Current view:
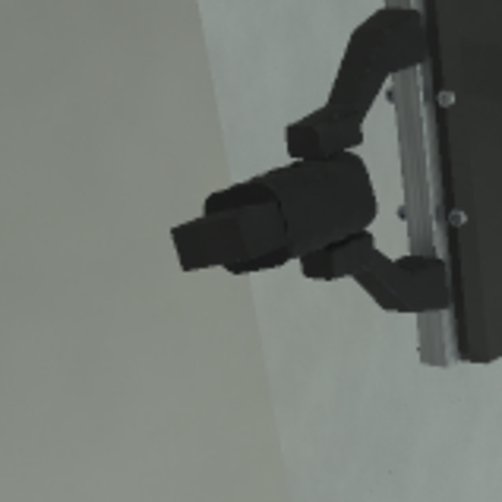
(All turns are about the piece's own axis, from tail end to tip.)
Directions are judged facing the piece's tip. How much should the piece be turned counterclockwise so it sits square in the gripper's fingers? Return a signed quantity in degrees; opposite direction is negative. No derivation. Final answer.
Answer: -13

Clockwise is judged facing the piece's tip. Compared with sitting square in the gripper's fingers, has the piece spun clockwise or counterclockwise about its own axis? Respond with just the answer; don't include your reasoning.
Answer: Counterclockwise

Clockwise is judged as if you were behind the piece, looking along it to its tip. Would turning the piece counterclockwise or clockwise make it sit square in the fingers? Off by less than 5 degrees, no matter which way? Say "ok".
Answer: Counterclockwise
